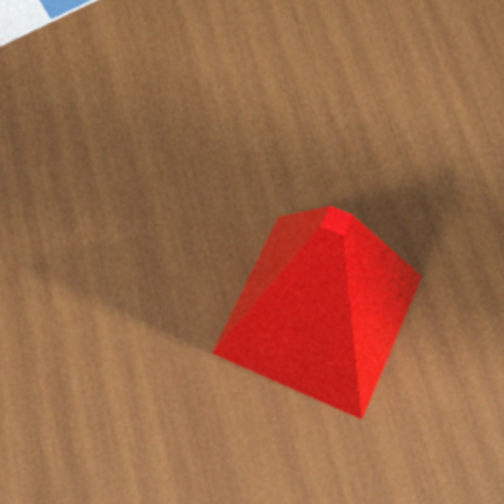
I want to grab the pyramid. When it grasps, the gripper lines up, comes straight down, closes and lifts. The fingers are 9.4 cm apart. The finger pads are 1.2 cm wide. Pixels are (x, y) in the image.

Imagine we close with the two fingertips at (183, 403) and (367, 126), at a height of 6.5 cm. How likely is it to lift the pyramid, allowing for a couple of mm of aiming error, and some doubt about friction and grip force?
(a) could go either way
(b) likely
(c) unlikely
a
